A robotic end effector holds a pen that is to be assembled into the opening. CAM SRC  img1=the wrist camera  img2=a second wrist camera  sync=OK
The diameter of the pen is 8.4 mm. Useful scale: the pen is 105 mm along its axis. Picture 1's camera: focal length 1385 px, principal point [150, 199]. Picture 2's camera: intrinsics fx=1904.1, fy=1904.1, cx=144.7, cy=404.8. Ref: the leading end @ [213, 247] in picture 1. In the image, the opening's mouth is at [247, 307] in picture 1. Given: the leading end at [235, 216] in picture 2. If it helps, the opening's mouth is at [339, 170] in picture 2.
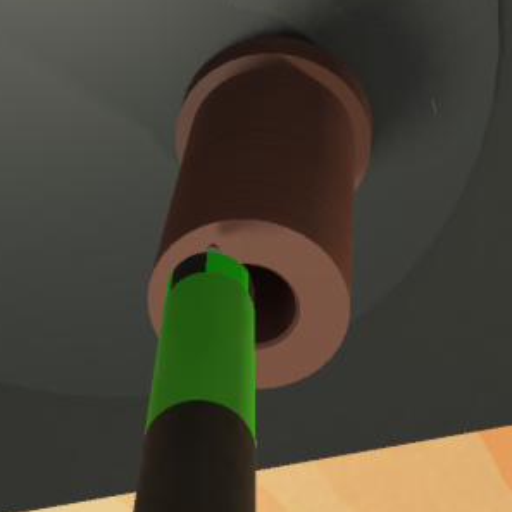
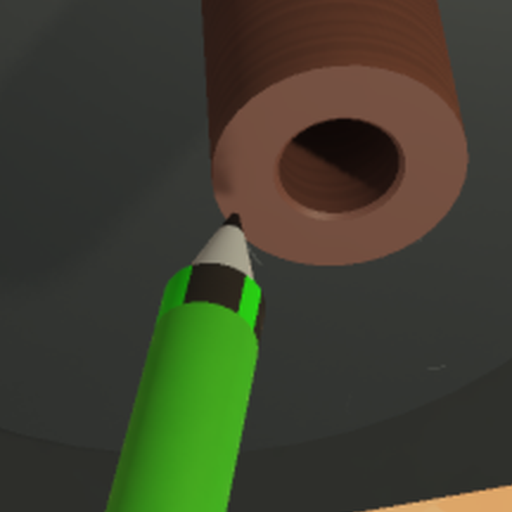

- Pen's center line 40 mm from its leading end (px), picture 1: [200, 430]
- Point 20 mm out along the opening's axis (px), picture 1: [230, 422]
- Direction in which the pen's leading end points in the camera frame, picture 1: [0.07, -0.32, 0.95]
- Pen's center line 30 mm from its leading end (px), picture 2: [180, 449]
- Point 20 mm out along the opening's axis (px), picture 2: [360, 333]
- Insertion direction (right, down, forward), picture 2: [-0.01, -0.72, 0.69]
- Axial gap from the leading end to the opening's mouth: 2.5 mm
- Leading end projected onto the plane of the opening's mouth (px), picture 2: [233, 198]
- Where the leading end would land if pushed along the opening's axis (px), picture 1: [215, 235]

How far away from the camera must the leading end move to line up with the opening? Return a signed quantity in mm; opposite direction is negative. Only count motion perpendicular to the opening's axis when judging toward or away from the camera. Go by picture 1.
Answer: 8.2

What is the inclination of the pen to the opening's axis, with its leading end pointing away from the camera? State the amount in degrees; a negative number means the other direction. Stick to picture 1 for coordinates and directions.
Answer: 11

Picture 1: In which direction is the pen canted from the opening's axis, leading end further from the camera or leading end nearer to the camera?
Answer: Further

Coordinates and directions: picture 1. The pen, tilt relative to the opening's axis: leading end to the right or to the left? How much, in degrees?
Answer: Left, 3 degrees

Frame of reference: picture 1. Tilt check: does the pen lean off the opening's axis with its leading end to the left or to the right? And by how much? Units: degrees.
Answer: Left, 3 degrees

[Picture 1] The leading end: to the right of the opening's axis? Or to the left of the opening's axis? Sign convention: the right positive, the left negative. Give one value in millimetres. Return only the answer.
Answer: -4.7

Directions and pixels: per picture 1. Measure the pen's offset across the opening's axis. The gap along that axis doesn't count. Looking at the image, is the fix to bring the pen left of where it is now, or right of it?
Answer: The fix is to bring it right.
